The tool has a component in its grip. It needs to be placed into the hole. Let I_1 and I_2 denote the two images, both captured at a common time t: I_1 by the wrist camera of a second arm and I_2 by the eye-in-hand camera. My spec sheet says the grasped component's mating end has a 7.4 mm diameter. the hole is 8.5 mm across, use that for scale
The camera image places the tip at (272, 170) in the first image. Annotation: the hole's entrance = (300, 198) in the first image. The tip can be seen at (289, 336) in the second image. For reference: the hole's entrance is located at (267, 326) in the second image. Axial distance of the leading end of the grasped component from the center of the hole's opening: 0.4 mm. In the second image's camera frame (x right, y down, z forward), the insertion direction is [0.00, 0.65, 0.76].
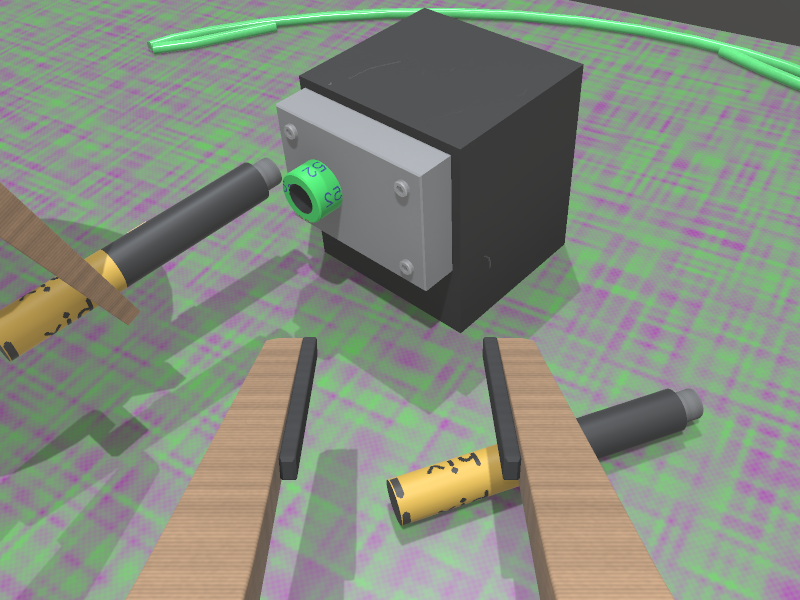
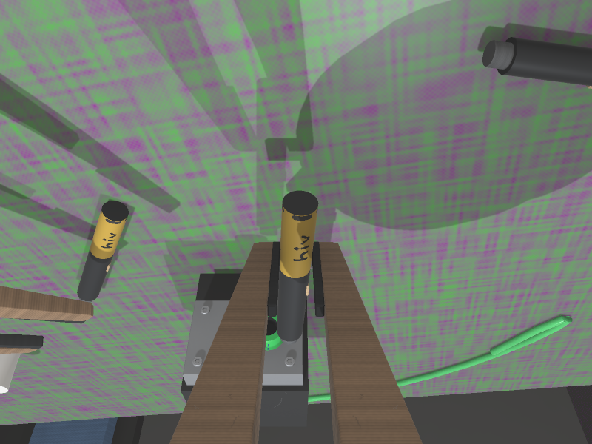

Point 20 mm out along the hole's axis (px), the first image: (238, 238)
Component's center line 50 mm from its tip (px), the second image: (295, 259)
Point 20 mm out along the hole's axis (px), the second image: (265, 301)
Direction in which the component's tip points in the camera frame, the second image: [-0.05, 0.69, 0.72]
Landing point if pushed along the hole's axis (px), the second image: (289, 337)
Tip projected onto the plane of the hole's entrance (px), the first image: (274, 169)
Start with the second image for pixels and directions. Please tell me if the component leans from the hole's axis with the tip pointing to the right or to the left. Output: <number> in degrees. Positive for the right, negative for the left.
-3
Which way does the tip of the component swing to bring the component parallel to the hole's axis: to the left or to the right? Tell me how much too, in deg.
Right, 3°
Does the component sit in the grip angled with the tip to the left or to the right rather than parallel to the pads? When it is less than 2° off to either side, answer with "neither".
Left
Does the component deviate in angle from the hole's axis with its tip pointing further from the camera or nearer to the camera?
Nearer
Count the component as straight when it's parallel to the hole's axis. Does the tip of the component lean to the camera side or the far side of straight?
It leans to the camera side, by 3°.
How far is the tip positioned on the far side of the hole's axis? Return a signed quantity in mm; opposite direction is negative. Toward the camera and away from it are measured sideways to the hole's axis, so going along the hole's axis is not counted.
-5.7
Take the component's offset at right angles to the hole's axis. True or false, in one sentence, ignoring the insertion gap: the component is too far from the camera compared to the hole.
False, it is not too far from the camera.
